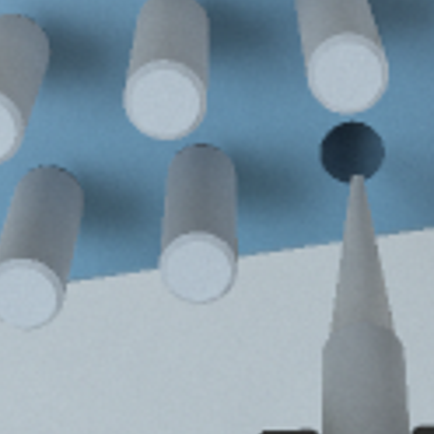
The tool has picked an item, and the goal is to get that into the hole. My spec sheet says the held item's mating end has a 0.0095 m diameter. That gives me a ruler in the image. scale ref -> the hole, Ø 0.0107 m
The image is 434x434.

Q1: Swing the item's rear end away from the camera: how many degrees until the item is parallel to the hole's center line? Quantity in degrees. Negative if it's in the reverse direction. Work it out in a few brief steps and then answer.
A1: Tip at [357, 179]
50 mm back along its center line: [363, 368]
If it were straight, that would be at [385, 312]
The difference has a component of 53.4 px further from the camera
At about 6.89 px/mm, that's 53.4 / 6.89 = 7.8 mm
Its rear end leans asin(7.8 / 50) = 9° that way, so its tip points nearer to the camera
Final answer: -9

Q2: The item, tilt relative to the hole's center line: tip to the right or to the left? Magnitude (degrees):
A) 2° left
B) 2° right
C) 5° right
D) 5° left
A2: C

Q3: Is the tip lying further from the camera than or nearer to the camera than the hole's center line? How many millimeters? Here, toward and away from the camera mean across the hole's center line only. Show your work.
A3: Tip at [357, 179], hole at [352, 152]
Gap along the axis ≈ 13.5 mm
Pushed straight in, it lands at [351, 151]
Its miss has a component of 1.7 px nearer to the camera
Scale that way ≈ 5.84 px/mm
Offset = 1.7 / 5.84 = 0.3 mm
Final answer: 0.3 mm nearer

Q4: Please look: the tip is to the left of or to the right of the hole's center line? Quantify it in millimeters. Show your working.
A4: Tip at [357, 179], hole at [352, 152]
Gap along the axis ≈ 13.5 mm
Pushed straight in, it lands at [351, 151]
Its miss has a component of 0.5 px to the left
Scale that way ≈ 6.11 px/mm
Offset = 0.5 / 6.11 = 0.1 mm
Final answer: 0.1 mm left
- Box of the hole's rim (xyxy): [319, 121, 384, 183]
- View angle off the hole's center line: 19°
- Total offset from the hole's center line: 0.3 mm
